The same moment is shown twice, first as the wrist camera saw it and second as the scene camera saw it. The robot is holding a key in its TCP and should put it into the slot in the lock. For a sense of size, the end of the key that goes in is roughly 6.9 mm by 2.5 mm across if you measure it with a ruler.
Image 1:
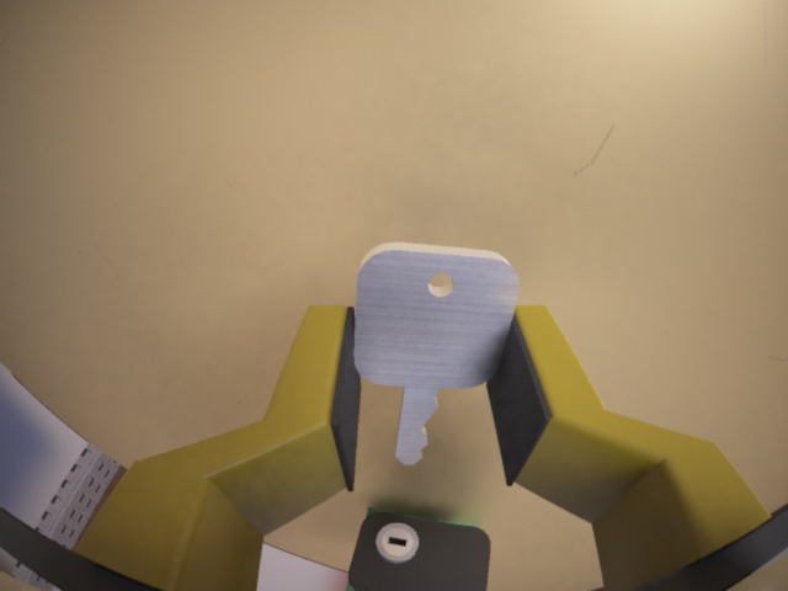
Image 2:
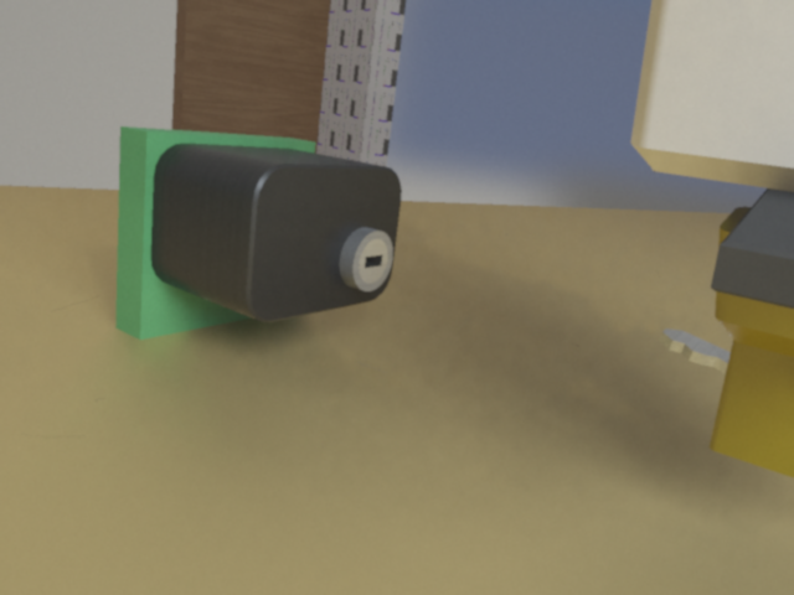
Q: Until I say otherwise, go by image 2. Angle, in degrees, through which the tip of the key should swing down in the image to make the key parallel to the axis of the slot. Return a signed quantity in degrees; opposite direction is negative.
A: 9.6

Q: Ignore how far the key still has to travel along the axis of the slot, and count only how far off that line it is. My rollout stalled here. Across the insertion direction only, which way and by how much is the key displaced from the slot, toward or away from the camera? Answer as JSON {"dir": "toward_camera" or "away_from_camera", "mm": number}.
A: {"dir": "away_from_camera", "mm": 1.9}

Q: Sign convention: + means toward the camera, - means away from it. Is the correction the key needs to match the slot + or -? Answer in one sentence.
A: The correction is +.
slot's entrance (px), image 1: (397, 541)
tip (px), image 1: (408, 460)
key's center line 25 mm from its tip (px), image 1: (423, 380)
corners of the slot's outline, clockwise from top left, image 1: (389, 536), (407, 539), (405, 546), (387, 543)
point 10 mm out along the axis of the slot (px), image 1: (399, 535)
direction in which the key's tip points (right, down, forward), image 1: [-0.09, 0.89, 0.45]
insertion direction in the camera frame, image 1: [-0.06, 0.80, 0.60]
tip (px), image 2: (662, 334)
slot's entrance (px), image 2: (373, 261)
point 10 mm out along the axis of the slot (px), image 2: (401, 269)
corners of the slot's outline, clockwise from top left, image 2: (365, 256), (382, 254), (381, 265), (364, 268)
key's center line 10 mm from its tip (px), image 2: (706, 355)
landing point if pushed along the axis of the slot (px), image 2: (379, 255)
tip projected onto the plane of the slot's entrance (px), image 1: (391, 543)
